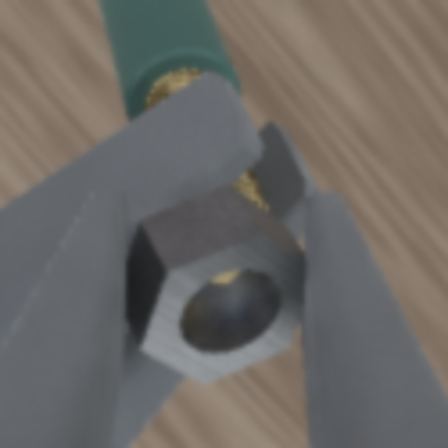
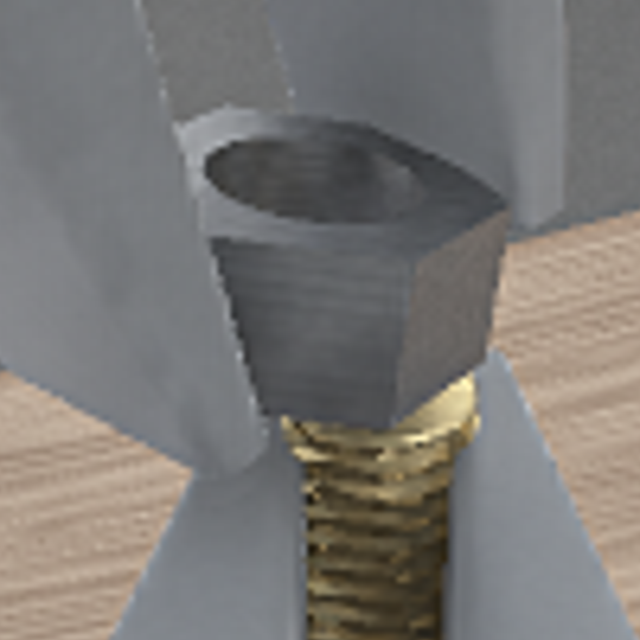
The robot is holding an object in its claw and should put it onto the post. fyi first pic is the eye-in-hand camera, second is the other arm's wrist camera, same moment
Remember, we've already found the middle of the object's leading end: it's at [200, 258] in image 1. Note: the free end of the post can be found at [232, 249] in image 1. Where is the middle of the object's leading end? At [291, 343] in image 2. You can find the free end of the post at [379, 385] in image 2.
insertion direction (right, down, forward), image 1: [-0.16, -0.46, 0.88]
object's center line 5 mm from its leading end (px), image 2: [304, 247]
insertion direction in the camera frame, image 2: [0.00, 0.90, 0.43]
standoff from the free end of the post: 3.4 mm
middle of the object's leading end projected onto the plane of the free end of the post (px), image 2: [292, 402]
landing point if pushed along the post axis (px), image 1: [194, 238]
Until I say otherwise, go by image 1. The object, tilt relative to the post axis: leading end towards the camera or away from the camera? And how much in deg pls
3° towards
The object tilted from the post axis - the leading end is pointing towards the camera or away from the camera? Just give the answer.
towards
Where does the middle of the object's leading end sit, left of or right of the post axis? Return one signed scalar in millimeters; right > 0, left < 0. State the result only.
-3.4
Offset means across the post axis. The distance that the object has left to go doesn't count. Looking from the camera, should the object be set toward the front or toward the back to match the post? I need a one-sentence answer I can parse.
It should be set toward the back.
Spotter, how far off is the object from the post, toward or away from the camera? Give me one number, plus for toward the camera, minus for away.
+2.9 mm
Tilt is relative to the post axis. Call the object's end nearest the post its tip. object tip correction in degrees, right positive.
9
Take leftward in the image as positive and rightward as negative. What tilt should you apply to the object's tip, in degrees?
-9°
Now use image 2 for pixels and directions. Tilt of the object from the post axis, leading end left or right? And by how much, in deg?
8° left
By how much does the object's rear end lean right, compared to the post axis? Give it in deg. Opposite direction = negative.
8
